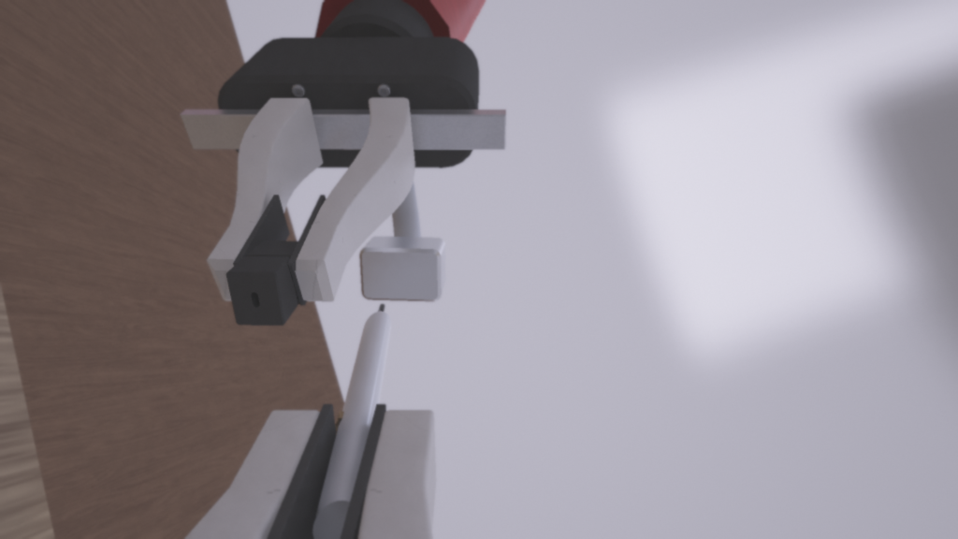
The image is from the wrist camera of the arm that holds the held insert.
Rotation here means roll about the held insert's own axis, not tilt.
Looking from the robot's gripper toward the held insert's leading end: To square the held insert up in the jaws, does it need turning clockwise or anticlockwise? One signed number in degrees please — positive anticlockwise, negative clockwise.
21
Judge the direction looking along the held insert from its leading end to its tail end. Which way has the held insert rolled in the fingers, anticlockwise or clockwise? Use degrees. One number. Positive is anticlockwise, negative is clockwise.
21
